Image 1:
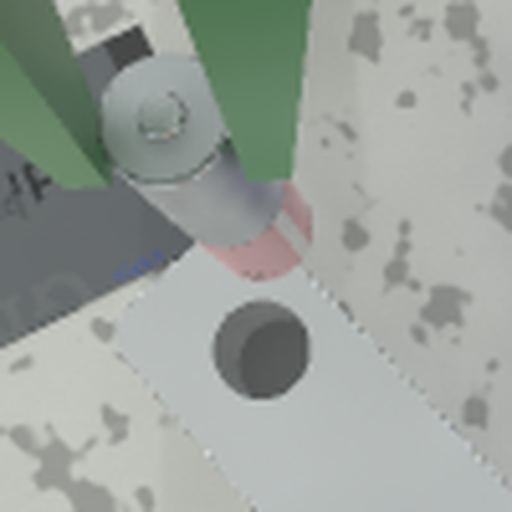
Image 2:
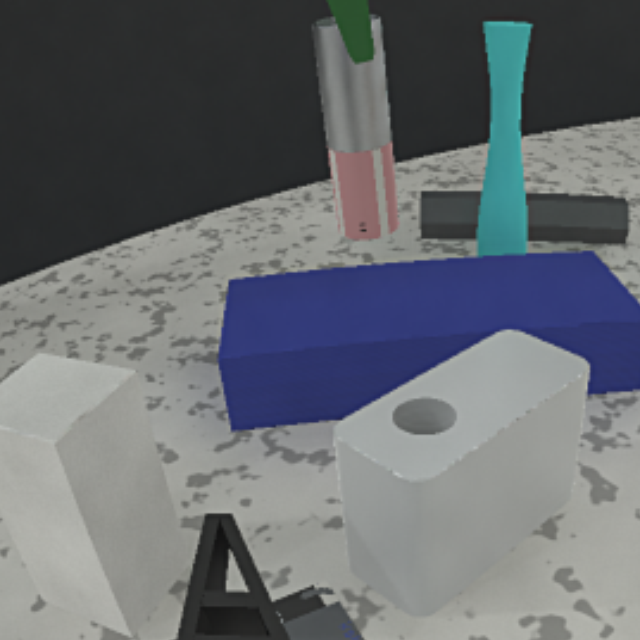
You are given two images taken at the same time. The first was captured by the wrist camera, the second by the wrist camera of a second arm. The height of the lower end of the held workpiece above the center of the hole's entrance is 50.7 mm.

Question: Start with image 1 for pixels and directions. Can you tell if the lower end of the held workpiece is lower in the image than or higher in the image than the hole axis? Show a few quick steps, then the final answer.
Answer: Tip at [262, 230], hole at [261, 349]
Gap along the axis ≈ 50.7 mm
Pushed straight in, it lands at [295, 279]
Its miss has a component of 69.2 px up in the image
Scale that way ≈ 5.73 px/mm
Offset = 69.2 / 5.73 = 12.1 mm
Answer: higher
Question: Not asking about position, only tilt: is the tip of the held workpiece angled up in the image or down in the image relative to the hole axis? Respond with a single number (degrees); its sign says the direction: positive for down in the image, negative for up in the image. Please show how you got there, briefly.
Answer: Tip at [262, 230]
50 mm back along its center line: [163, 117]
If it were straight, that would be at [205, 142]
The difference has a component of 25.9 px up in the image
At about 9.74 px/mm, that's 25.9 / 9.74 = 2.7 mm
Its tail end leans asin(2.7 / 50) = 3° that way, so its tip points down in the image
Answer: 3
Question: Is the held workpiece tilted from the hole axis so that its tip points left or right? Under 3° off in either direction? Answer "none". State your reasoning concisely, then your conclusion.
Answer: Tip at [262, 230]
50 mm back along its center line: [163, 117]
If it were straight, that would be at [205, 142]
The difference has a component of 43.6 px left
At about 9.96 px/mm, that's 43.6 / 9.96 = 4.4 mm
Its tail end leans asin(4.4 / 50) = 5° that way, so its tip points right
Answer: right
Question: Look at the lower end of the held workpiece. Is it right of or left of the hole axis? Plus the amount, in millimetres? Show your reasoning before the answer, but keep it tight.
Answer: Tip at [262, 230], hole at [261, 349]
Gap along the axis ≈ 50.7 mm
Pushed straight in, it lands at [295, 279]
Its miss has a component of 33.3 px right
Scale that way ≈ 5.65 px/mm
Offset = 33.3 / 5.65 = 5.9 mm
Answer: right, 5.9 mm
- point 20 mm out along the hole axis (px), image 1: [247, 339]
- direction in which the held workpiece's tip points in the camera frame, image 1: [0.17, 0.32, 0.93]
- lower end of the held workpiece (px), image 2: [369, 227]
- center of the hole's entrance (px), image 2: [424, 415]
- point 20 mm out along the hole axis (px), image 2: [423, 349]
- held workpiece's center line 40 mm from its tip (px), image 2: [350, 63]
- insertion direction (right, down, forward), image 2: [0.02, 0.78, 0.63]
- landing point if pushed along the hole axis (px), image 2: [378, 405]
